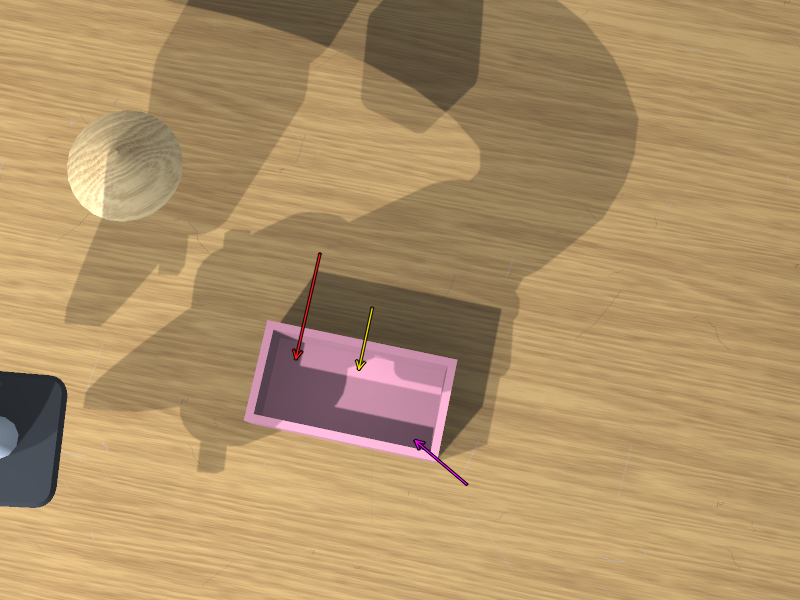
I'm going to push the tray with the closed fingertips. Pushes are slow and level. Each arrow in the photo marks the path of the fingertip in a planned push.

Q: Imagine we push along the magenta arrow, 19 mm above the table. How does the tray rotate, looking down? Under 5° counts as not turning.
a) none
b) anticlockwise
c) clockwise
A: a
